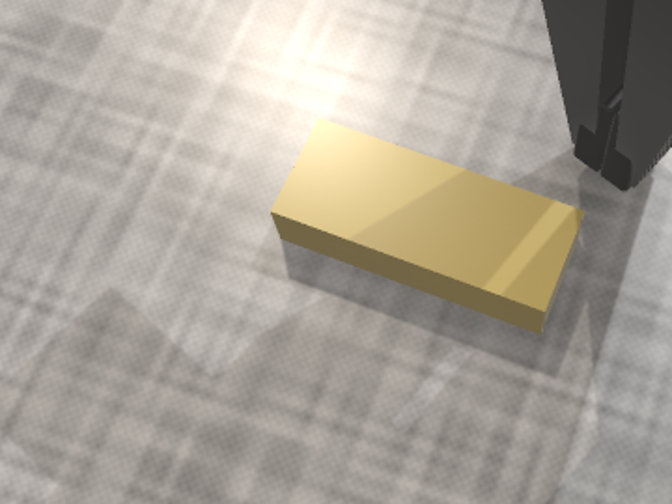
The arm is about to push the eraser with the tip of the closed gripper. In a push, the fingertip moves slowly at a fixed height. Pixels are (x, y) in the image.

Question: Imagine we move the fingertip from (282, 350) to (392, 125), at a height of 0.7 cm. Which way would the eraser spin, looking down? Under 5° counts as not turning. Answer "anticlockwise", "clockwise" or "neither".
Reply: clockwise
